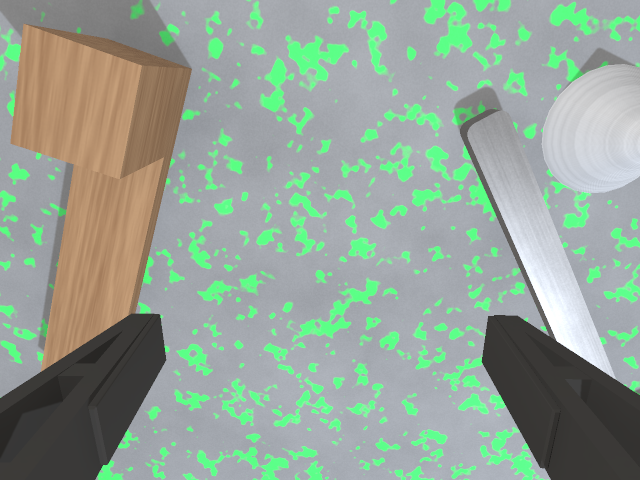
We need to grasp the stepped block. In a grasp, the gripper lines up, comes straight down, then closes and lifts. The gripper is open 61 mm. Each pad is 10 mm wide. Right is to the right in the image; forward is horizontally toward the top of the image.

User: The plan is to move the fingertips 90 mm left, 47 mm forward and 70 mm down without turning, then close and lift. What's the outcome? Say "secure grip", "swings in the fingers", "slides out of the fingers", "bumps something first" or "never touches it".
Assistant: never touches it
